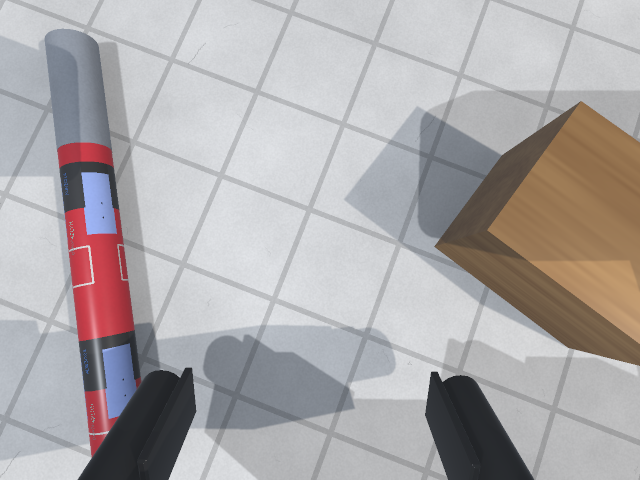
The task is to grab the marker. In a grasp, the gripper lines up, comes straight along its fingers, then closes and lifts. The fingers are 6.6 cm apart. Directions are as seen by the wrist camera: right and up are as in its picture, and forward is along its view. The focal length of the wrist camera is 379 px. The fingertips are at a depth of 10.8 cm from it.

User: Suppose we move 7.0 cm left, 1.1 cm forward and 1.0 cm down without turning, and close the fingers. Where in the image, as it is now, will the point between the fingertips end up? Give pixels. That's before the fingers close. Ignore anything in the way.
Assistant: (87, 410)

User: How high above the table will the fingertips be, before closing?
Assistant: 1.0 cm

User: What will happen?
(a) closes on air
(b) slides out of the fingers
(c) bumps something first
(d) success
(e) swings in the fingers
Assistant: d

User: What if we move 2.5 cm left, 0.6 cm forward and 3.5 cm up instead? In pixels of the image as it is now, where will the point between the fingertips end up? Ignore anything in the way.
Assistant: (228, 267)

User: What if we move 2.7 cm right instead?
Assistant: (407, 391)

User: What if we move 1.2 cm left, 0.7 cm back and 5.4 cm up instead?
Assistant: (265, 196)

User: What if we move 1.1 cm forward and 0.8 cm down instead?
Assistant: (312, 403)

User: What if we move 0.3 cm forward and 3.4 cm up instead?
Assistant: (311, 269)
